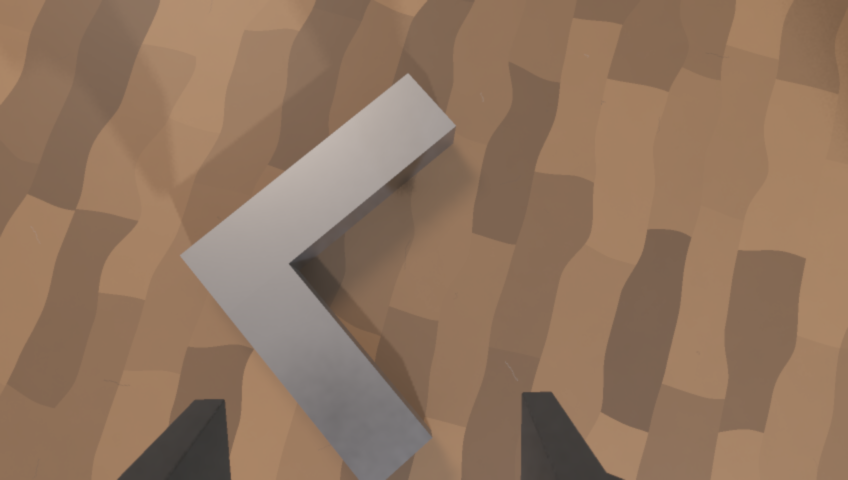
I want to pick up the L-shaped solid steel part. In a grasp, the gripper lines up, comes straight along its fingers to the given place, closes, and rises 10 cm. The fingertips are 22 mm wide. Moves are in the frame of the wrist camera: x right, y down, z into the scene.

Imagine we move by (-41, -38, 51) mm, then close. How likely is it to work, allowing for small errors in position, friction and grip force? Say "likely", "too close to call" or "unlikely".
unlikely

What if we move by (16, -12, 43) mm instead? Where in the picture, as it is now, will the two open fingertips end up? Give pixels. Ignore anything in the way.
(334, 352) and (554, 347)

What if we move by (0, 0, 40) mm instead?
(275, 398) and (497, 393)
